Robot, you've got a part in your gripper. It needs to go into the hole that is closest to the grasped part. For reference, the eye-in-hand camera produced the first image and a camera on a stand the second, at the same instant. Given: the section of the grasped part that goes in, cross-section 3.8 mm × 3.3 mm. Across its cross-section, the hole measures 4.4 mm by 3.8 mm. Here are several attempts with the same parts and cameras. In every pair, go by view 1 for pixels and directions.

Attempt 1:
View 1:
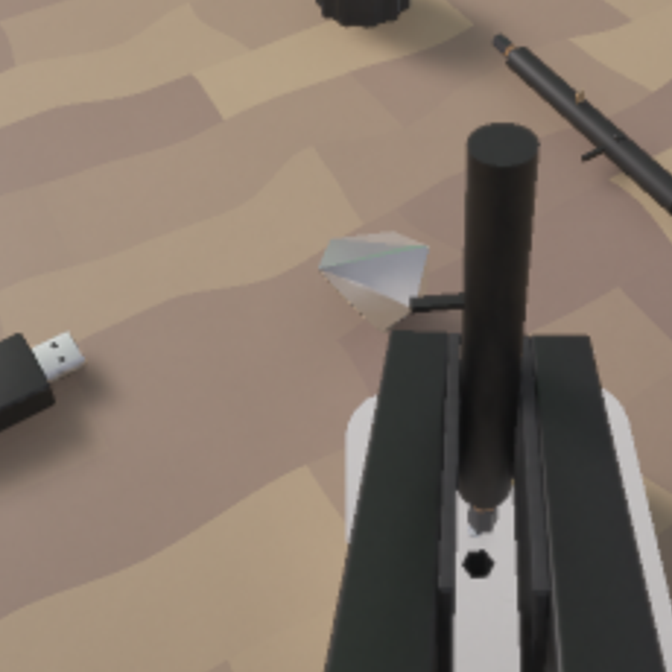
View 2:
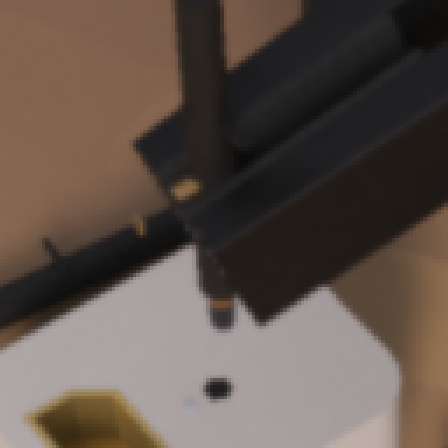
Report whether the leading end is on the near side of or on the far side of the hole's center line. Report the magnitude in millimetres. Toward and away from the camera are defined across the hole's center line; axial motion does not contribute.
Near side, 1.7 mm
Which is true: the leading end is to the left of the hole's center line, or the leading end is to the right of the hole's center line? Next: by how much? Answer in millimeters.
Right, 0.3 mm
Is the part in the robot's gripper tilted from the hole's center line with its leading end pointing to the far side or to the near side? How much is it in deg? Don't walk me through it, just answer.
0°
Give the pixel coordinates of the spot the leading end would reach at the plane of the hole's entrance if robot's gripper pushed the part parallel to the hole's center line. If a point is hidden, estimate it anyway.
(479, 576)

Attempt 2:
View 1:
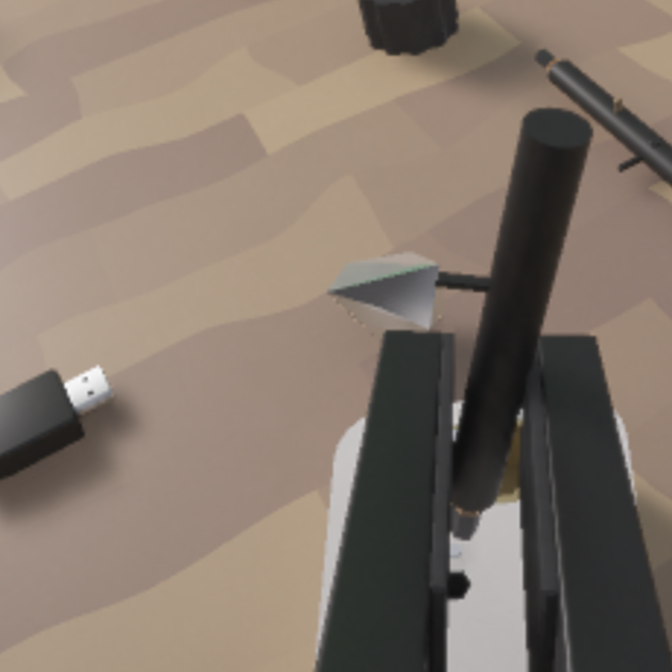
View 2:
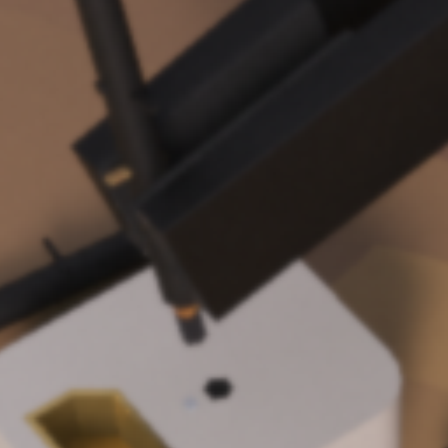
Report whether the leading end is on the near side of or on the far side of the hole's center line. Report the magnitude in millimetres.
Far side, 1.0 mm
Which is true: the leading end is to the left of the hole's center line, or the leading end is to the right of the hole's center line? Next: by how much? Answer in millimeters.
Right, 2.8 mm
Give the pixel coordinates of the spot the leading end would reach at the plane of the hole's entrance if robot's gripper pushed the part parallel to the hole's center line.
(473, 572)

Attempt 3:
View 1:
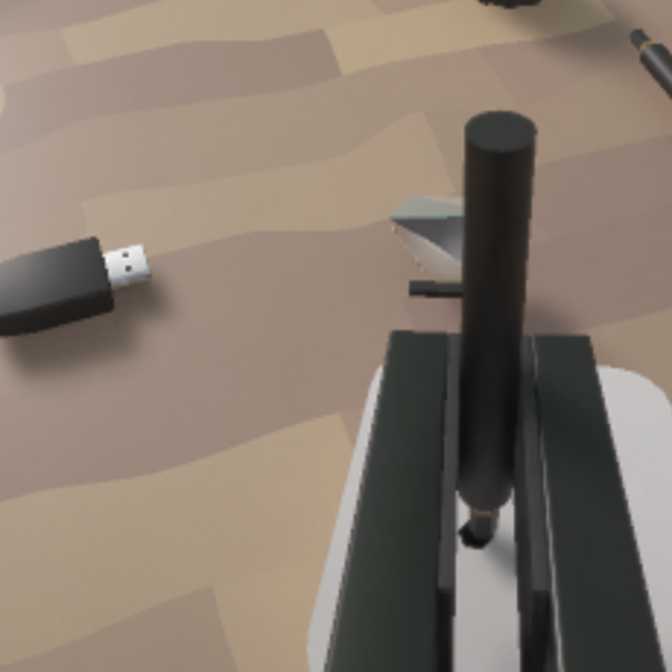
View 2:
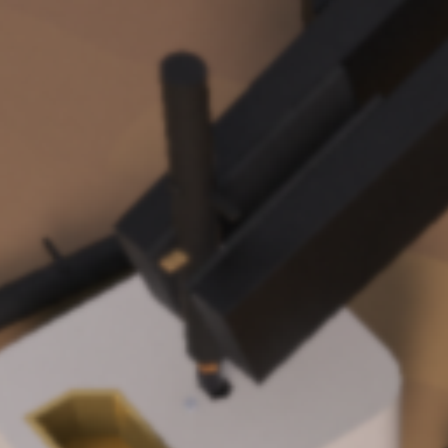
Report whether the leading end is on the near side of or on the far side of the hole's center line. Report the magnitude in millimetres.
Far side, 0.7 mm
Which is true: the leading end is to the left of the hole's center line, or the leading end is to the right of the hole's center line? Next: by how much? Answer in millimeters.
Right, 0.9 mm
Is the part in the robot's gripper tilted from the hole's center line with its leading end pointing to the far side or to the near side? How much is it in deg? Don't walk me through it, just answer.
0°
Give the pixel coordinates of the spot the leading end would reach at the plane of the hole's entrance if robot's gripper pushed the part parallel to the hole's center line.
(483, 529)

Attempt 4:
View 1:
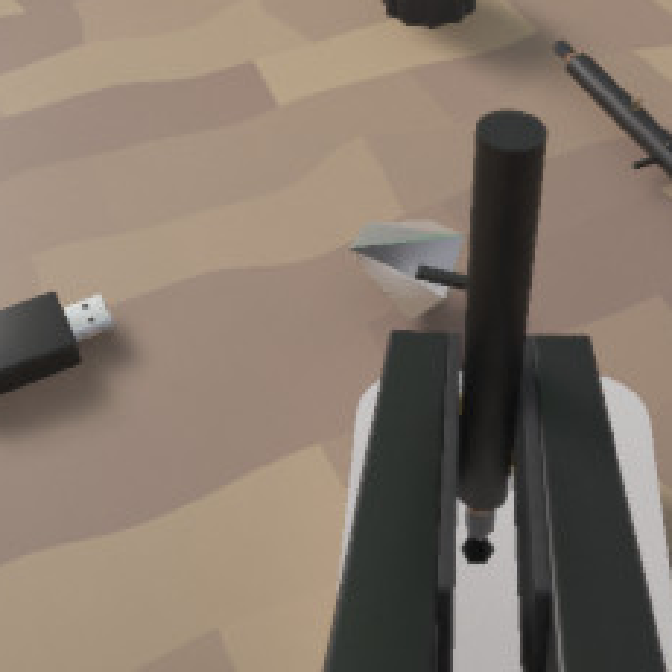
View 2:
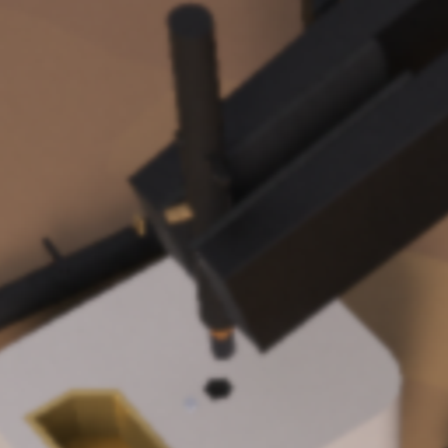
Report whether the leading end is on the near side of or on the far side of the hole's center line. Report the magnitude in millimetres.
Near side, 1.3 mm
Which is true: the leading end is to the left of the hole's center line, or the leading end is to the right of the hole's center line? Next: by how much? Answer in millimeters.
Right, 0.1 mm
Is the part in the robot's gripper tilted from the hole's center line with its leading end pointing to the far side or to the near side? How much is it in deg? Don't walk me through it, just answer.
0°
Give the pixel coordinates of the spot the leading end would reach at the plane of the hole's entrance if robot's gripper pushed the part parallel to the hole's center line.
(477, 558)

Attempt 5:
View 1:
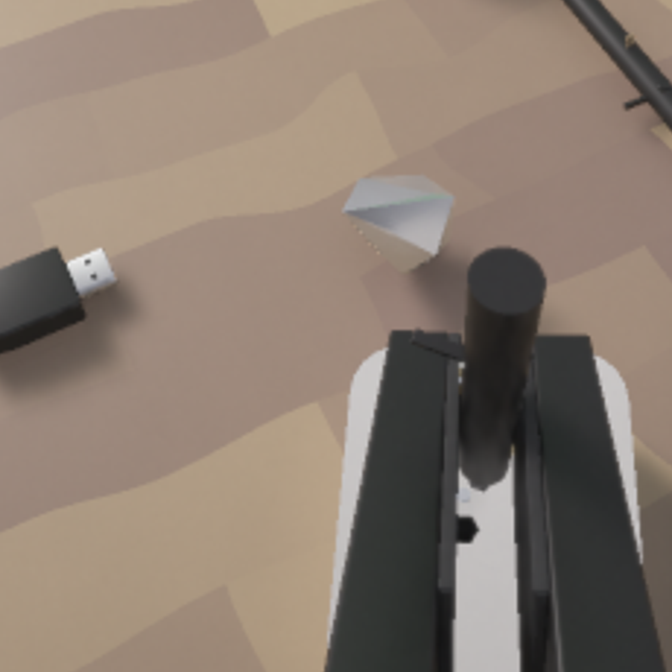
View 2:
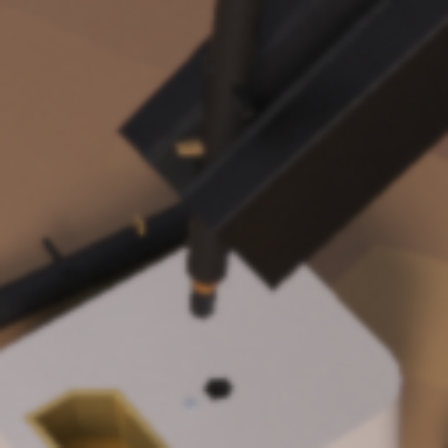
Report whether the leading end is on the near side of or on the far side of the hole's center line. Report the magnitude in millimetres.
Far side, 0.6 mm
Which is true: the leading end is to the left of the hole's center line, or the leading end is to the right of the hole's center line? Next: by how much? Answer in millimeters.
Right, 2.0 mm
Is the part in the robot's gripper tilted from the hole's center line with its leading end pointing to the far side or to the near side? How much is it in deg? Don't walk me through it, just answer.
Far side, 10°
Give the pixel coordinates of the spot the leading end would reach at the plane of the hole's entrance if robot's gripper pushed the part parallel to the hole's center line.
(477, 526)

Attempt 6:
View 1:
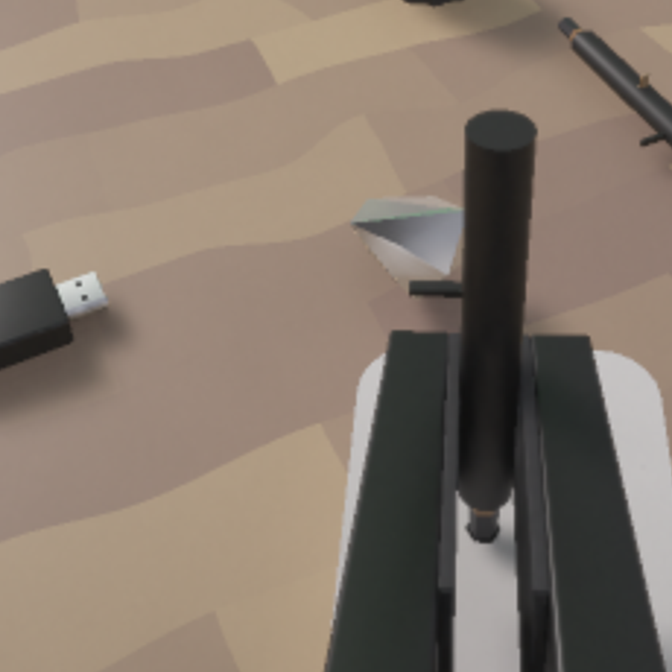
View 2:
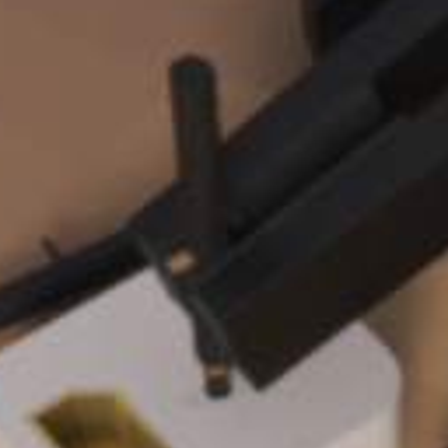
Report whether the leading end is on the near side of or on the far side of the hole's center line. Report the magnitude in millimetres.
0.0 mm
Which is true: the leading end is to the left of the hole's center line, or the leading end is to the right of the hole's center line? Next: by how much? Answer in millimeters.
0.0 mm
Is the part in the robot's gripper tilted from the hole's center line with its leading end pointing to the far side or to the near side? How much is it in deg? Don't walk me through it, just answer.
0°
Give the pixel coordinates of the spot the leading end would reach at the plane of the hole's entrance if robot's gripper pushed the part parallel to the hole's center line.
(483, 528)
